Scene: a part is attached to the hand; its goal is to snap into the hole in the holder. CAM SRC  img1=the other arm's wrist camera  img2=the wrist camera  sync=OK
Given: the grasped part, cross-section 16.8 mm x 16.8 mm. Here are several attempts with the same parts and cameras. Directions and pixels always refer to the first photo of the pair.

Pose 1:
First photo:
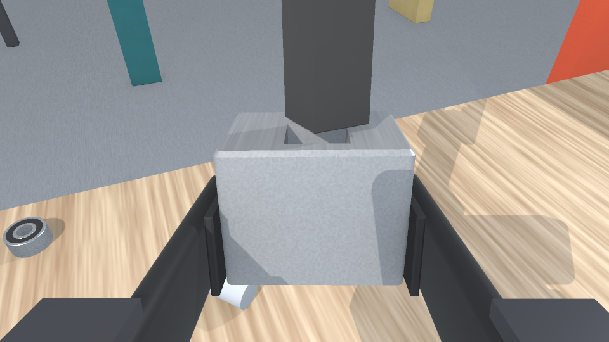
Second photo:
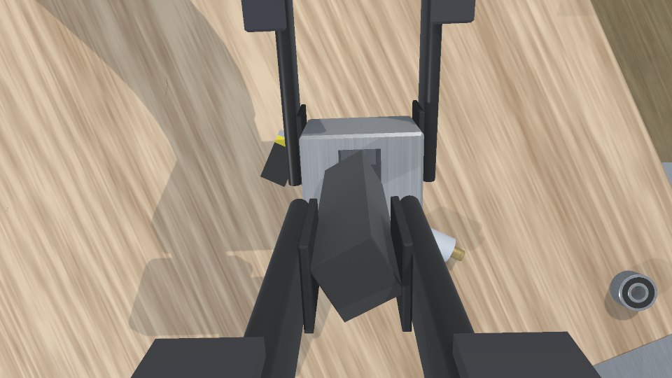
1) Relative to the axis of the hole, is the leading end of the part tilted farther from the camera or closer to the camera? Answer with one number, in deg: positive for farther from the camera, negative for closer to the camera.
0.0

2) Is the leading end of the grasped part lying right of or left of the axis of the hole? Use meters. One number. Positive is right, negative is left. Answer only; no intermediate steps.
0.0025
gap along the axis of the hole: 0.0026 m

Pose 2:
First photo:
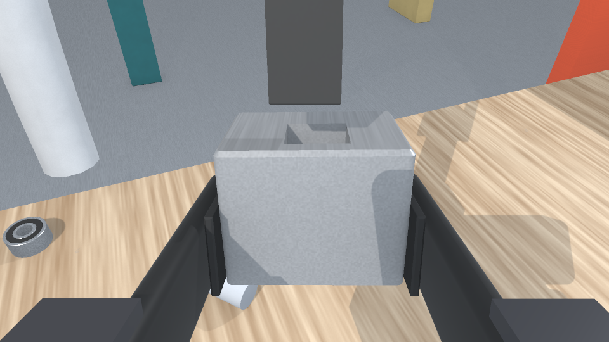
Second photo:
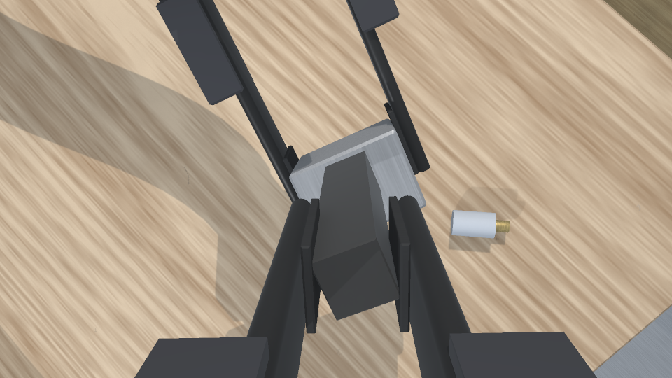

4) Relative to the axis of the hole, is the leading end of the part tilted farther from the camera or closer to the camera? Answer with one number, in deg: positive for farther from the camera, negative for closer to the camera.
-3.0

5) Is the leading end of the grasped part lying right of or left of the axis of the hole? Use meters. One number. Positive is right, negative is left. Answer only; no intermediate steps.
-0.0027
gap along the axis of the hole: 0.0109 m
